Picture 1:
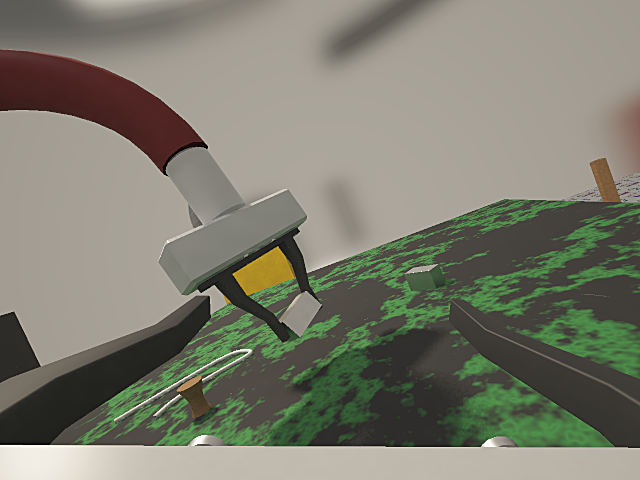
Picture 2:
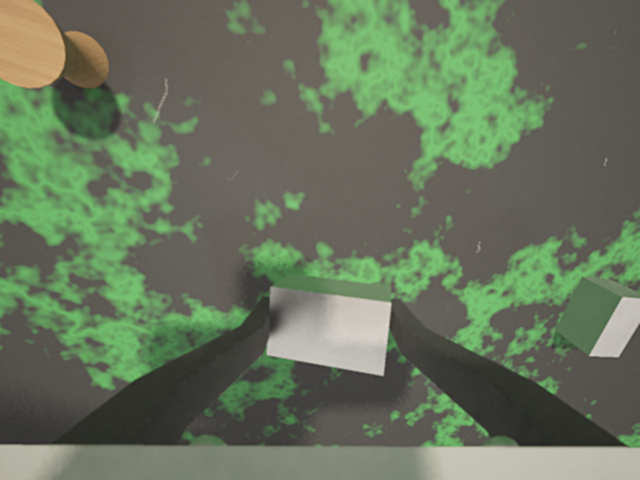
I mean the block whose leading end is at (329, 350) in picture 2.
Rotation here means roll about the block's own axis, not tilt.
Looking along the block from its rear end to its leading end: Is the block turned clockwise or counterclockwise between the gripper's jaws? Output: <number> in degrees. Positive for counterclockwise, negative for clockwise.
-12
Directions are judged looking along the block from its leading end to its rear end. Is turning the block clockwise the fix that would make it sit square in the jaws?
yes
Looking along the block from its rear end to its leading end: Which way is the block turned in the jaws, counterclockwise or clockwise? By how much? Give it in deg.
12° clockwise
